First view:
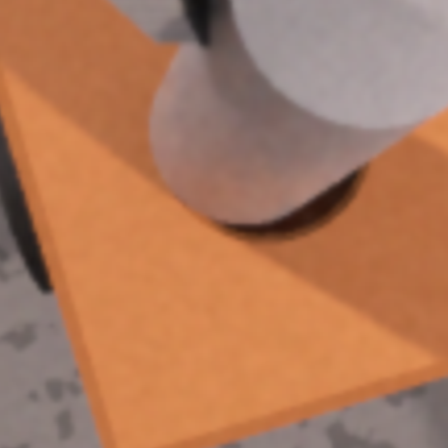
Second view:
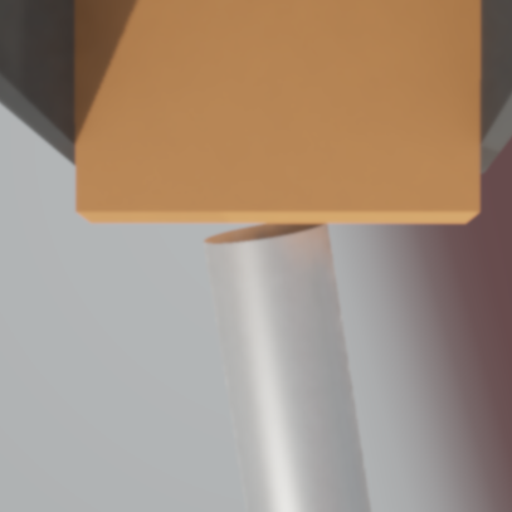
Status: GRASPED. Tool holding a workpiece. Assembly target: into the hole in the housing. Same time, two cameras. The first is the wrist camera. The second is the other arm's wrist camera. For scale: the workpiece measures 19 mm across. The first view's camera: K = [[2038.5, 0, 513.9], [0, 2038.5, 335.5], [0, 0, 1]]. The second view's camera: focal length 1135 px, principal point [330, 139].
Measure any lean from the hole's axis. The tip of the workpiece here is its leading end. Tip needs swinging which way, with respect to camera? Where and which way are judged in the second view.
Away from the camera.

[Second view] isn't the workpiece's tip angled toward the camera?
yes

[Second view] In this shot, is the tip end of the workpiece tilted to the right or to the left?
It's tilted to the left.

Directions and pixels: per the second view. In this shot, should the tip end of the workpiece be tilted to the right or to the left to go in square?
It should be tilted to the right.

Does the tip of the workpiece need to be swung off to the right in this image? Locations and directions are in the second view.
Yes.

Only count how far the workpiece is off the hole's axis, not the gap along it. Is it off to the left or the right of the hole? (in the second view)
left

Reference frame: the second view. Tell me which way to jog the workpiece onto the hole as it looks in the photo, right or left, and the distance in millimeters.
Right, 2 millimeters
